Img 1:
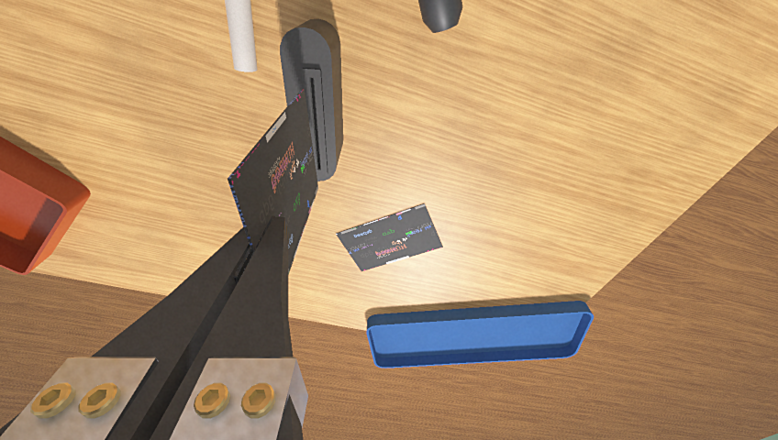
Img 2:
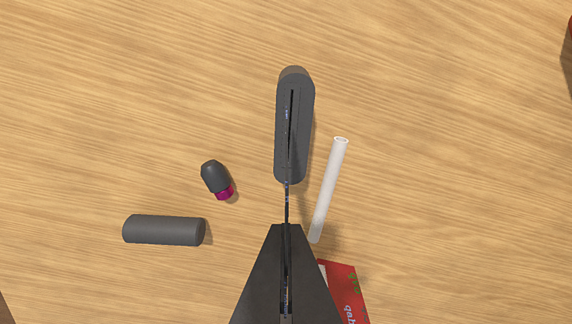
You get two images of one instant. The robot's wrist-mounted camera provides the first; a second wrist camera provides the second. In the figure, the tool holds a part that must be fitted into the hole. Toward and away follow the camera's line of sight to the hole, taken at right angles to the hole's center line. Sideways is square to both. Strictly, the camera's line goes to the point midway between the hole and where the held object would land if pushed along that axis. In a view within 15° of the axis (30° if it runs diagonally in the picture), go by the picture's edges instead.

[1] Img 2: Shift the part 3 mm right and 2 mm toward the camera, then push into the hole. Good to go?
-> Not yet. Twist the part 3 deg clockwise, as seen from its tail end. Then make that move, and slide it straight in.
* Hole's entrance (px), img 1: [315, 127]
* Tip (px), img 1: [311, 142]
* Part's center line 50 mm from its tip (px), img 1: [286, 194]
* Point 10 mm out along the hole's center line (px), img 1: [312, 134]
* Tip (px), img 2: [285, 146]
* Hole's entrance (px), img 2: [289, 129]
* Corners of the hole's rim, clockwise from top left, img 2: [291, 91], [293, 91], [288, 161], [286, 161]
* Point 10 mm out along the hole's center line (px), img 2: [289, 134]
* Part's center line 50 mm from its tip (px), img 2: [285, 197]
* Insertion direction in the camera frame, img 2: [0.00, -0.49, 0.87]
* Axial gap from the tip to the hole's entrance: 25 mm
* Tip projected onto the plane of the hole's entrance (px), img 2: [286, 131]
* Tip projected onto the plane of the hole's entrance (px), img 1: [319, 124]
